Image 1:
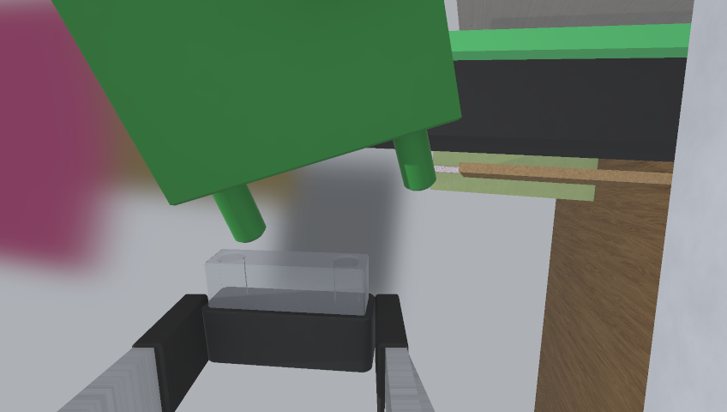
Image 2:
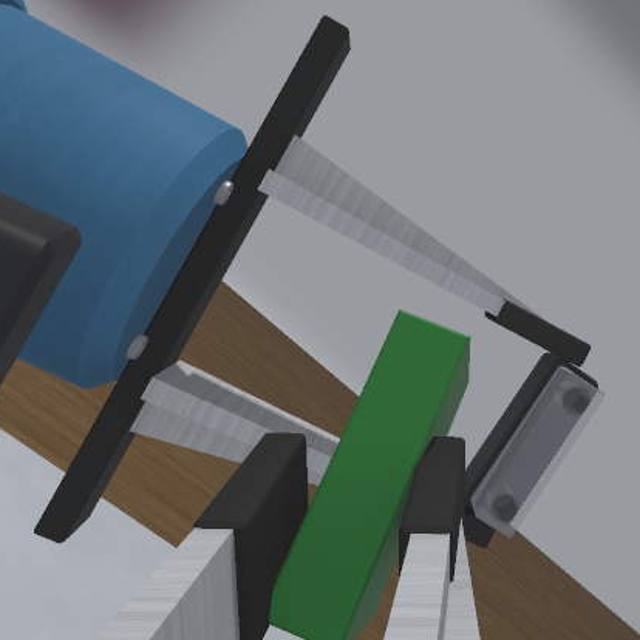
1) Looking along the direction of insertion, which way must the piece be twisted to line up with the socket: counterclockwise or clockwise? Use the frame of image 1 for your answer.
clockwise

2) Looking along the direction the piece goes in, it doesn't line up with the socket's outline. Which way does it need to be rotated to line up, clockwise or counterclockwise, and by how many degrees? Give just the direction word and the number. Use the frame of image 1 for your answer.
clockwise 11.7

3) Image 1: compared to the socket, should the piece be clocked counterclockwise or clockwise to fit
clockwise

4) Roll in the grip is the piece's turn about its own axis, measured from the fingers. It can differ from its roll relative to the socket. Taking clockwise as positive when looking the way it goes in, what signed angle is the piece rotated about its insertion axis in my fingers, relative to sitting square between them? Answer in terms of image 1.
19.7°

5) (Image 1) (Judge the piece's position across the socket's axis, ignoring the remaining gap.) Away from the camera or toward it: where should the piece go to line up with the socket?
Away from it

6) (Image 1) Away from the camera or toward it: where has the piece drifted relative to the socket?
Toward it

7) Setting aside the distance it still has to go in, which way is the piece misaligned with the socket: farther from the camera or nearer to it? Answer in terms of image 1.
Nearer

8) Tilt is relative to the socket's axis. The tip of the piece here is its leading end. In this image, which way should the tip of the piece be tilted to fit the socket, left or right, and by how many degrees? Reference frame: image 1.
Left, 16.6 degrees

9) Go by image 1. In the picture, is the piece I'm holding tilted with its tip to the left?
No

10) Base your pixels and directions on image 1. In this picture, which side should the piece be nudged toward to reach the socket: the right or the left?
It should be nudged toward the left.

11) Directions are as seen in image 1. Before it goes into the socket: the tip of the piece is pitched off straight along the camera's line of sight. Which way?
Away from the lens
